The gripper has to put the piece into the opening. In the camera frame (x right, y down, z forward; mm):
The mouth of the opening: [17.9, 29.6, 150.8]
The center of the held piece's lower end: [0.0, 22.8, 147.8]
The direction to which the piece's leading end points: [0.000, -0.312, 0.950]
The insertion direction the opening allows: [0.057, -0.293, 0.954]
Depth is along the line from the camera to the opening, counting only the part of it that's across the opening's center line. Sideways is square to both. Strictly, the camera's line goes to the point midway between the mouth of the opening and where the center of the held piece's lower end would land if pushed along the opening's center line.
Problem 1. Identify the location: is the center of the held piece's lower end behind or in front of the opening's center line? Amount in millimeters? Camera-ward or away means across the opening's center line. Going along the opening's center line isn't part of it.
In front, 7.7 mm
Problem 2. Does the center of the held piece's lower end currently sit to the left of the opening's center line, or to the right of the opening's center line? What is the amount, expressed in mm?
Left, 17.6 mm
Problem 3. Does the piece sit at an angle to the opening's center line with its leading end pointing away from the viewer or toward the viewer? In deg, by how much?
Toward, 1 deg
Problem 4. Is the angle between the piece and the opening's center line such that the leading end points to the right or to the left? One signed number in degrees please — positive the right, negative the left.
-3
